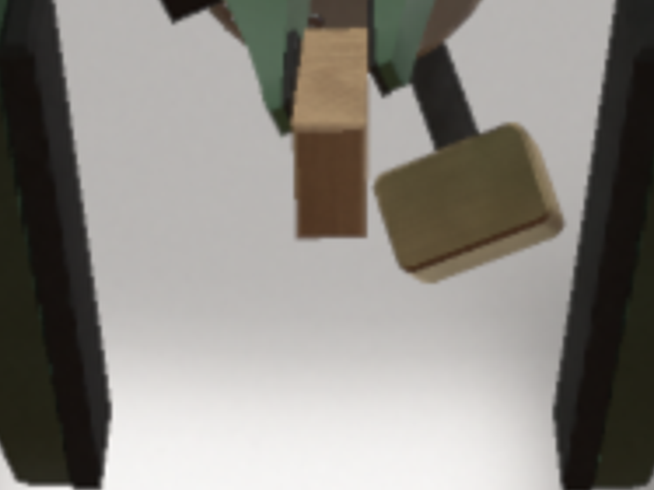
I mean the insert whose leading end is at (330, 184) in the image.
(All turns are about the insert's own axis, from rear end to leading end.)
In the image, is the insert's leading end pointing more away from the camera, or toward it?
Toward
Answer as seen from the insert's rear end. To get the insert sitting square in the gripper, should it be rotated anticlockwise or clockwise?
Clockwise
